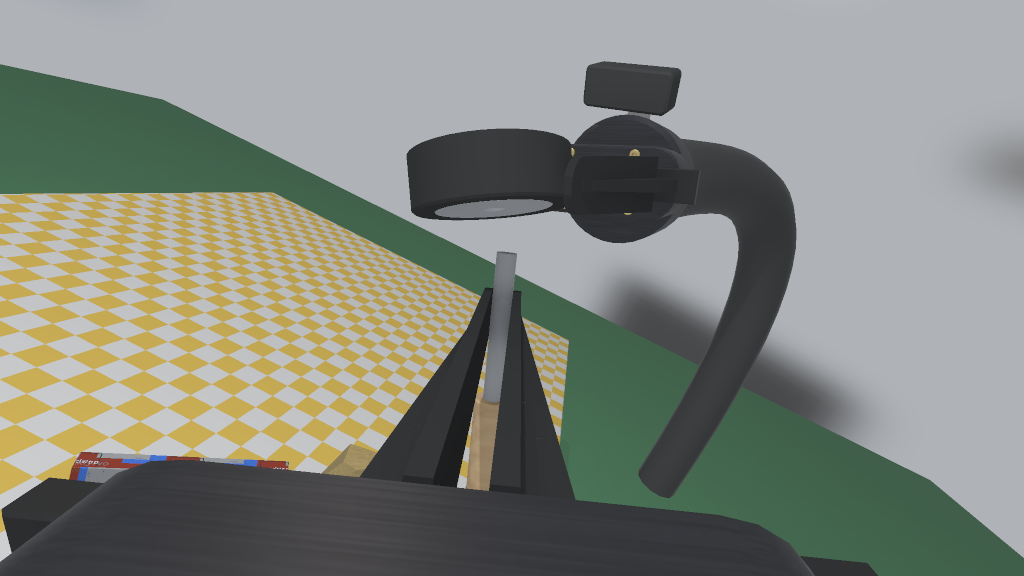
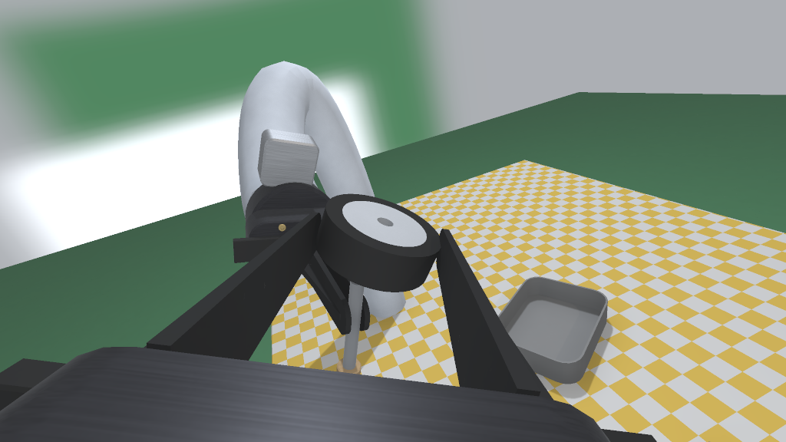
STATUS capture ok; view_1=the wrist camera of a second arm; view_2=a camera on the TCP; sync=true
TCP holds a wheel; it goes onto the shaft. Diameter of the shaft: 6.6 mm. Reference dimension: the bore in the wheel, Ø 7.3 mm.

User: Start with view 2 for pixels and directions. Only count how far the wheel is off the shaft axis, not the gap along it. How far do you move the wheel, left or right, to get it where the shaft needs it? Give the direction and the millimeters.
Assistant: 5.5 mm left
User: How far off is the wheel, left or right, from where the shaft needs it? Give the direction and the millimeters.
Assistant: 5.5 mm right
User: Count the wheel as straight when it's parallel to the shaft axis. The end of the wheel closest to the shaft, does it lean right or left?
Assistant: It leans left.
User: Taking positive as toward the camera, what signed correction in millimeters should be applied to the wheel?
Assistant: +1.2 mm
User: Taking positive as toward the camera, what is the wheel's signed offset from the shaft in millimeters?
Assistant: -1.2 mm
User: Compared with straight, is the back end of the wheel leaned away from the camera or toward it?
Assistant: Toward the camera
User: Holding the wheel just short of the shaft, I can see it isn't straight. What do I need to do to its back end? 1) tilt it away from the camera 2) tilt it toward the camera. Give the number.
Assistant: 1
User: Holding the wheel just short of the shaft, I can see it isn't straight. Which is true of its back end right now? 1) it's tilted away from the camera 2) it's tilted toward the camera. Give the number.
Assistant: 2
